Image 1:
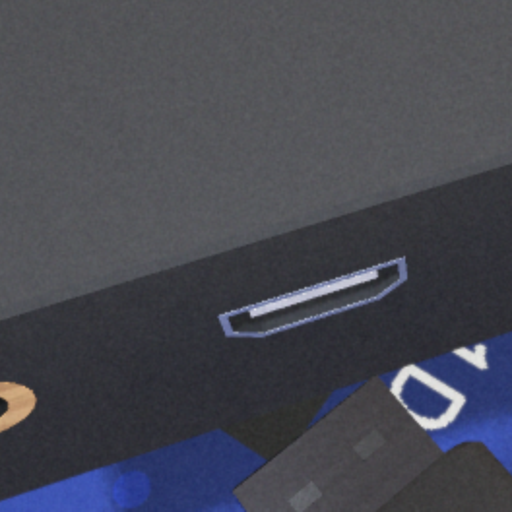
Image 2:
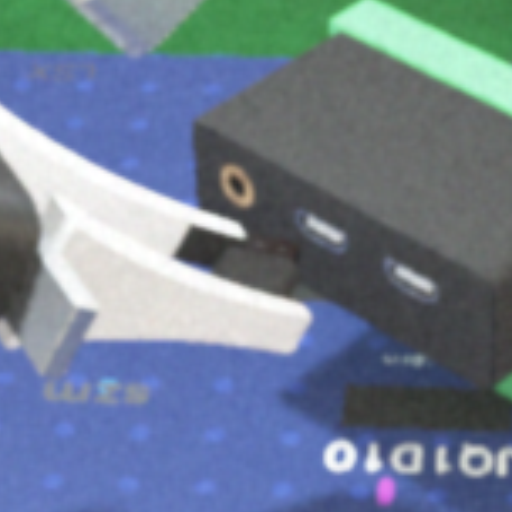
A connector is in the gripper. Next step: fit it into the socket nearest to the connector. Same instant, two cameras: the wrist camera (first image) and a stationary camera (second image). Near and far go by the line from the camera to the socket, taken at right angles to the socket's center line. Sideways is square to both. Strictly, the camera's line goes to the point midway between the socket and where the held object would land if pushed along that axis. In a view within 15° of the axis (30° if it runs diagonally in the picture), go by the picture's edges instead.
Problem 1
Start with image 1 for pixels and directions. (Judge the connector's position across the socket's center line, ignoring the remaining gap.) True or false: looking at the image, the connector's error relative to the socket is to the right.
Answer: False
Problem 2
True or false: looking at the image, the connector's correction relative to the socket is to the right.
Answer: True
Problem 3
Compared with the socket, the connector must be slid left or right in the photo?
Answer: Right
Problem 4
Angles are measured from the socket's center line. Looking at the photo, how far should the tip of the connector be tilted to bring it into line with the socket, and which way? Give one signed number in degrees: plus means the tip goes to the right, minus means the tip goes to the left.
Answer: 22°
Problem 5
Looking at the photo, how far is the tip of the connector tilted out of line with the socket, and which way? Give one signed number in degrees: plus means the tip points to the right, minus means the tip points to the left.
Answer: -22°
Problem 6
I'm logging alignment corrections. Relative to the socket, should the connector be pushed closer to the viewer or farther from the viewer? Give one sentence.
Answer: It should be pushed farther from the viewer.
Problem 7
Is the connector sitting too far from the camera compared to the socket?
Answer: No
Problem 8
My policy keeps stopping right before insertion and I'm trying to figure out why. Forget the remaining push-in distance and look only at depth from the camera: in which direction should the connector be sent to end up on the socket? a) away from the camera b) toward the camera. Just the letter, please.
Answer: a
